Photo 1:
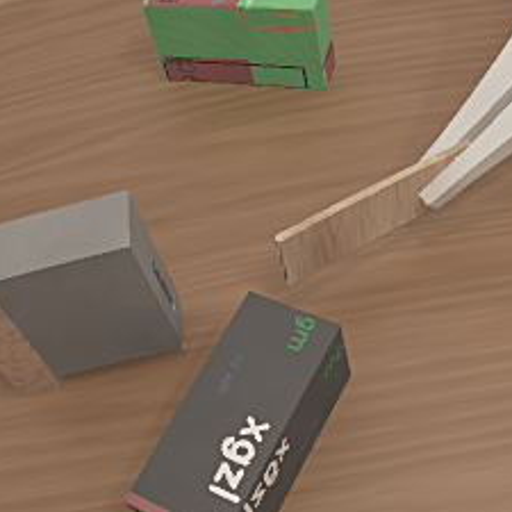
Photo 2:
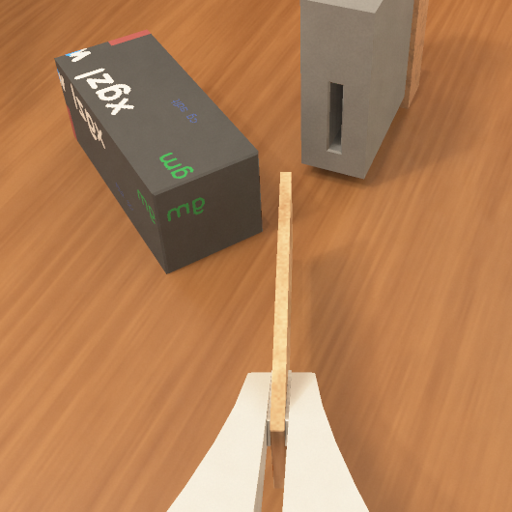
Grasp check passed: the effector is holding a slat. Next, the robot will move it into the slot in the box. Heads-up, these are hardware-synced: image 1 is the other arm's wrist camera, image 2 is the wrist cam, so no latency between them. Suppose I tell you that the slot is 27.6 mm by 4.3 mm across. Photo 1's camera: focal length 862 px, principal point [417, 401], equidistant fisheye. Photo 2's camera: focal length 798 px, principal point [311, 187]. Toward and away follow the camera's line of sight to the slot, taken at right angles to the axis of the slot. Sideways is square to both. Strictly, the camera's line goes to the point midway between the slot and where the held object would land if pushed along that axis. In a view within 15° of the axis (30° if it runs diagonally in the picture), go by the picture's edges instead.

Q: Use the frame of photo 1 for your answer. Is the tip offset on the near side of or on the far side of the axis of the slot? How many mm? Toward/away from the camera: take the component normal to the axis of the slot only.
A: 0 mm
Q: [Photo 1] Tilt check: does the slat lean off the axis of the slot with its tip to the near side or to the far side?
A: near side
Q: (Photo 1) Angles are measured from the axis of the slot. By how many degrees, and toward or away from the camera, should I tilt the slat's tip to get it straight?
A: 13 degrees, away from the camera.
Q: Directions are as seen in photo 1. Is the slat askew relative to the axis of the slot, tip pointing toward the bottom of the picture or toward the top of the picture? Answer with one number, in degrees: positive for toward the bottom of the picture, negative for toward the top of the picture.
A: 16
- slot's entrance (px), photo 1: [164, 287]
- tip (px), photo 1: [281, 261]
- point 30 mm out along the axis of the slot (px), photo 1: [246, 268]
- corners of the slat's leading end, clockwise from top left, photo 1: [273, 236], [278, 242], [289, 285], [285, 279]
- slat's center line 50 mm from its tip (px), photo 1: [402, 198]
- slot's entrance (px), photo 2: [335, 119]
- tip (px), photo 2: [286, 204]
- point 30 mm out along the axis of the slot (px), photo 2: [302, 176]
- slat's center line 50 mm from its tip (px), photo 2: [282, 348]
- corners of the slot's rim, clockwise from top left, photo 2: [329, 83], [342, 86], [340, 152], [328, 149]
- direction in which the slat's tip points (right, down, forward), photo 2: [0.00, -0.69, 0.72]
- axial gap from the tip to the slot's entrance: 43 mm
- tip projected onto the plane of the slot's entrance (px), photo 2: [335, 120]
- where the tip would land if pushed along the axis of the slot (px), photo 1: [165, 288]
